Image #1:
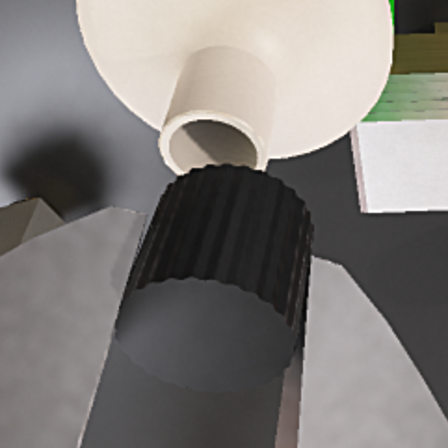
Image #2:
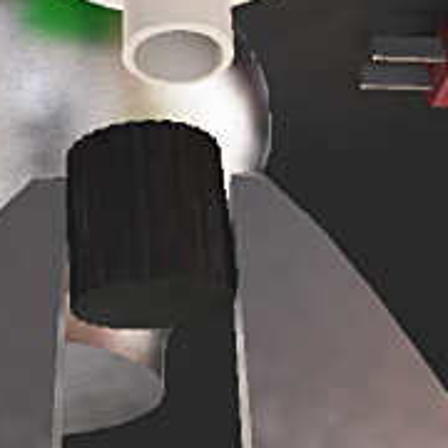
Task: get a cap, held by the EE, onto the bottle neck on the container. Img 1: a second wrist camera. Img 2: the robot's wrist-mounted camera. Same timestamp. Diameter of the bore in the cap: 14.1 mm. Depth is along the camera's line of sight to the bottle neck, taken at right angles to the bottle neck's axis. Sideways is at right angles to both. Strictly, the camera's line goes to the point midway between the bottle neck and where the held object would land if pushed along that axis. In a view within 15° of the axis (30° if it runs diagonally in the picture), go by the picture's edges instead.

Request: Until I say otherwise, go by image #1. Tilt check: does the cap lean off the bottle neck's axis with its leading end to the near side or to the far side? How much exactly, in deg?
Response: Far side, 4.4 degrees
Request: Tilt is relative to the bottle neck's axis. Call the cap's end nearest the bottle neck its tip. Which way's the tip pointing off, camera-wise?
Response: Away from the camera.
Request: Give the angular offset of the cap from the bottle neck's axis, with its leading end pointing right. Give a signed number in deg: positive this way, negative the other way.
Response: 3.0
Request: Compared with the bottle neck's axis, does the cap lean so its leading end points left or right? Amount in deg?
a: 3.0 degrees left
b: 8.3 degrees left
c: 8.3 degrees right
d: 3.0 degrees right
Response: d
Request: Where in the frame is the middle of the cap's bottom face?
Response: (237, 224)
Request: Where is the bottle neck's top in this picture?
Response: (213, 153)
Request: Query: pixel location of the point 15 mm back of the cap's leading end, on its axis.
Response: (211, 321)
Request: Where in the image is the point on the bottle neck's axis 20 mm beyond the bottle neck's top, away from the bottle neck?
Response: (184, 274)
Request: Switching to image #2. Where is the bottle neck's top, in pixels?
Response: (178, 57)
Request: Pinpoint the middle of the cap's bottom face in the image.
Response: (143, 155)
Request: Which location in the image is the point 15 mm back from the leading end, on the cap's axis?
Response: (152, 282)
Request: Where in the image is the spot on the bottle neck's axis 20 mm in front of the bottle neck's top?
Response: (183, 206)
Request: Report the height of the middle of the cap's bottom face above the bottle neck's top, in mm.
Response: 12.5 mm
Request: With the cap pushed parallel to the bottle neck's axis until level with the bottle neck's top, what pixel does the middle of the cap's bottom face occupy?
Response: (143, 66)
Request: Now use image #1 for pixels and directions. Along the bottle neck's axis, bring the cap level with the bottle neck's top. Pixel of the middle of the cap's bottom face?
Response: (250, 153)
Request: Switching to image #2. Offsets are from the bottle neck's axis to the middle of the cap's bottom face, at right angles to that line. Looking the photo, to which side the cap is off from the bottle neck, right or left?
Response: Left
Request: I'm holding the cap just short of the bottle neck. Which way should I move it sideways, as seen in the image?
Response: Right.
